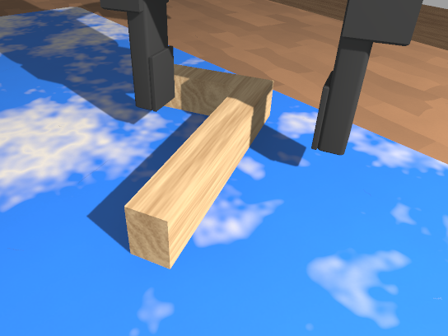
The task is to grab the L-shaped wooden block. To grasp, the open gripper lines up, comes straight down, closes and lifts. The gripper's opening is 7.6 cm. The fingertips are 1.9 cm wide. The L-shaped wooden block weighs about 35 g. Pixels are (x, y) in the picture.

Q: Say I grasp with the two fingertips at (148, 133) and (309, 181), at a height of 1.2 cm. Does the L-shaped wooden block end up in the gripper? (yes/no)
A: yes
